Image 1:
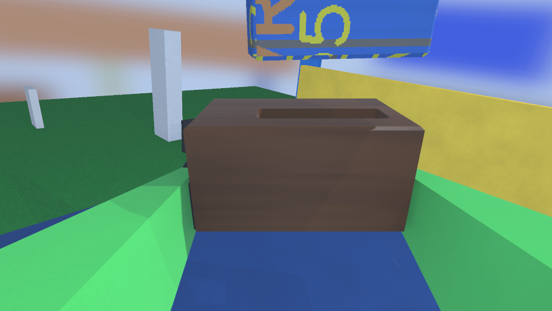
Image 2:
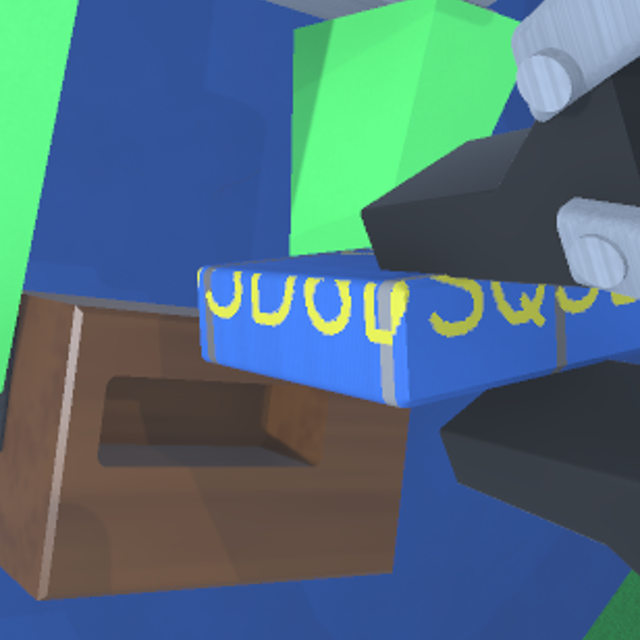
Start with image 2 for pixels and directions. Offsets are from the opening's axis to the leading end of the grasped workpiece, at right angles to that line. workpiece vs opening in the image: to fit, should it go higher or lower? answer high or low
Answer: low
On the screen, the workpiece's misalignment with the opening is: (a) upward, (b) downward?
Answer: (a) upward
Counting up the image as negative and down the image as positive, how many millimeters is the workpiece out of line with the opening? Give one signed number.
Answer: -21.4 mm
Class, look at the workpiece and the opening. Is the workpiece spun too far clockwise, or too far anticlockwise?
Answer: anticlockwise
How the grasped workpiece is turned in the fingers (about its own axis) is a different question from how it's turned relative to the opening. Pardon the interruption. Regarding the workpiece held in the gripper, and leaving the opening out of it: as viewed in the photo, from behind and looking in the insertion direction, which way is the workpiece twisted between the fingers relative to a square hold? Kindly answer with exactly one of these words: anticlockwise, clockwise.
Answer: clockwise
